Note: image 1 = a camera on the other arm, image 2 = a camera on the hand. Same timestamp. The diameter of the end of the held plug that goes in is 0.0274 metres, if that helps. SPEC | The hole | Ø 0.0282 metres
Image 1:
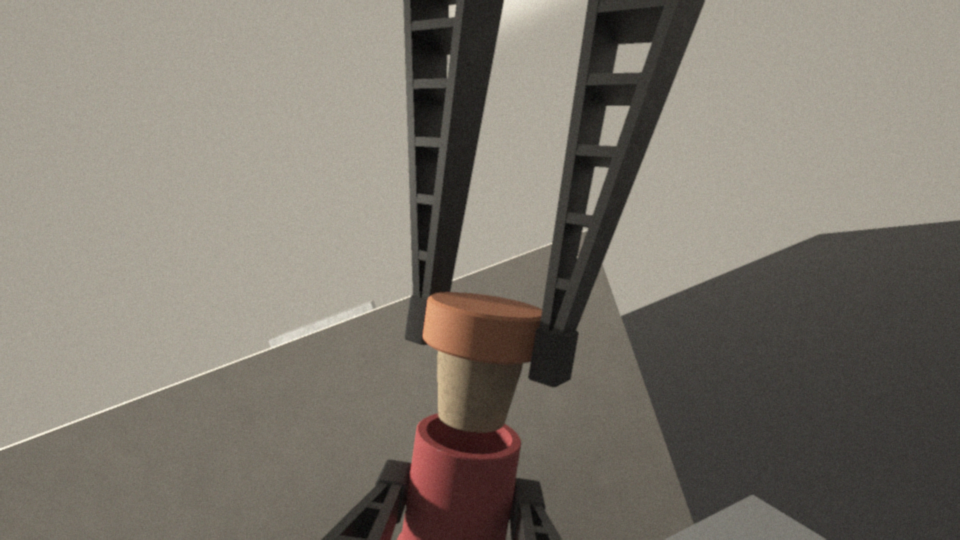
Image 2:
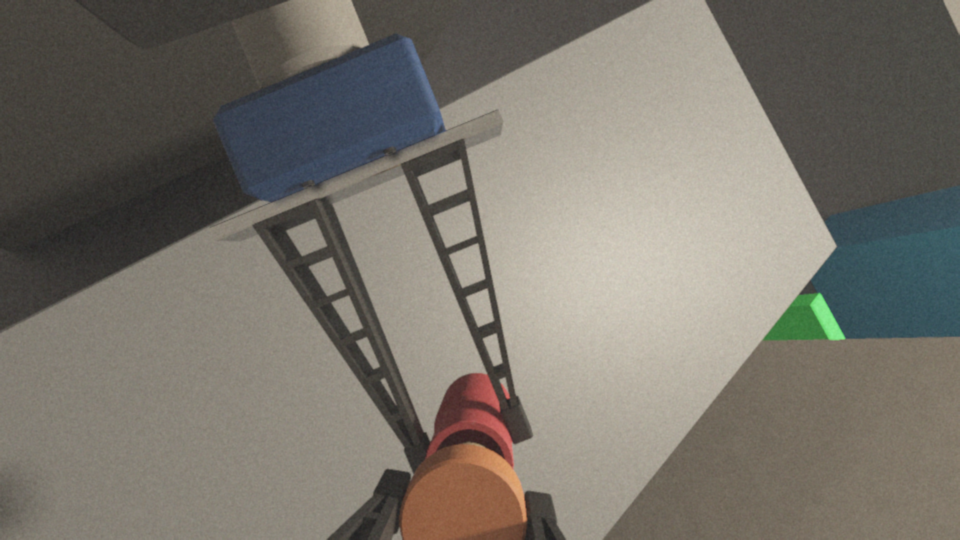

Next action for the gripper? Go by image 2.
It's lined up and straight, so guide it straight in.
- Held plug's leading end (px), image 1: (471, 417)
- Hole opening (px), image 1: (469, 432)
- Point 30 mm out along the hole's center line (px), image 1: (482, 343)
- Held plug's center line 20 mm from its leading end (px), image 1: (480, 357)
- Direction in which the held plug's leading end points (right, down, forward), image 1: [-0.14, 0.98, 0.10]
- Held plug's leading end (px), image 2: (468, 471)
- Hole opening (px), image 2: (469, 465)
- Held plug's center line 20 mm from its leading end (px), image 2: (465, 496)
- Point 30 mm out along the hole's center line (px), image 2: (464, 502)
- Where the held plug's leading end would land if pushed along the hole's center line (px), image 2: (469, 466)
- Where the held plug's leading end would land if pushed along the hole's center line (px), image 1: (469, 432)
